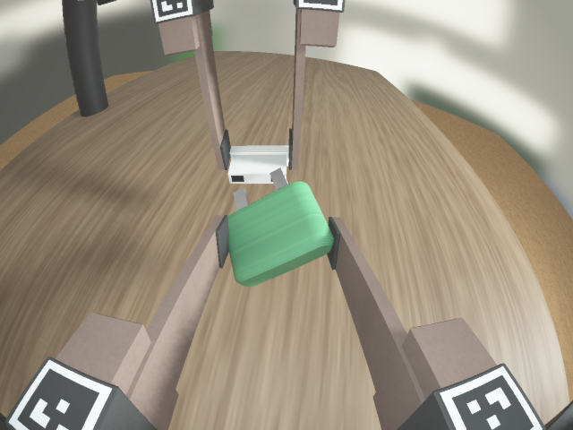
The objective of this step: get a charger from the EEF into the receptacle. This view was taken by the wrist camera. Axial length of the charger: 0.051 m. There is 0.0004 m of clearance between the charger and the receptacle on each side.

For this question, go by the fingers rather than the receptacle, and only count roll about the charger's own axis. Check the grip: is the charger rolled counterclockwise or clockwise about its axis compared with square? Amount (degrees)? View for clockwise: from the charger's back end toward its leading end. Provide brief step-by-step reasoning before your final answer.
Across its leading end, its midline runs from [234, 194] to [281, 169]
Square in the fingers, that would run from [231, 187] to [283, 176]
So it's rolled about 24° counterclockwise
=> 24° counterclockwise
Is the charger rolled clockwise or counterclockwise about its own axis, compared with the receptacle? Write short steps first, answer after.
Across its leading end, its midline runs from [234, 194] to [281, 169]
Matched to the receptacle, that would run from [231, 187] to [283, 176]
So it's rolled about 23° counterclockwise
=> Counterclockwise
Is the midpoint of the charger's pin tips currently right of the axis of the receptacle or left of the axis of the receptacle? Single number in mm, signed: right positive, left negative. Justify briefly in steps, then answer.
Leading end at [257, 181], receptacle at [257, 178]
Gap along the axis ≈ 6.0 mm
Pushed straight in, it lands at [258, 173]
Its miss has a component of 0.8 px right
Scale that way ≈ 1.83 px/mm
Offset = 0.8 / 1.83 = 0.4 mm
=> 0.4
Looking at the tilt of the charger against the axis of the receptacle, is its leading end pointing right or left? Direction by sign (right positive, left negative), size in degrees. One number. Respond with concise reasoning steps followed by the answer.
Leading end at [257, 181]
50 mm back along its center line: [285, 266]
If it were straight, that would be at [249, 270]
The difference has a component of 34.9 px right
At about 2.47 px/mm, that's 34.9 / 2.47 = 14.1 mm
Its back end leans asin(14.1 / 50) = 16° that way, so its leading end points left
=> -16
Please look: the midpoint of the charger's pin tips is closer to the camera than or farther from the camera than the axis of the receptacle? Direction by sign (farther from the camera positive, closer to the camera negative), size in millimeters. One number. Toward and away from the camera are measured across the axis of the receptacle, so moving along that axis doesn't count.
-3.6
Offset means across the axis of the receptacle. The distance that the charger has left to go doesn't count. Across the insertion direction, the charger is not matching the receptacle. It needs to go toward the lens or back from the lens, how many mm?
Back from the lens, 3.6 mm.
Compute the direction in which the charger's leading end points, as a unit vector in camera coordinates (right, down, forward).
[-0.27, -0.76, 0.58]
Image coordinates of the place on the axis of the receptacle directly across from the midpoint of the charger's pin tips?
[256, 186]
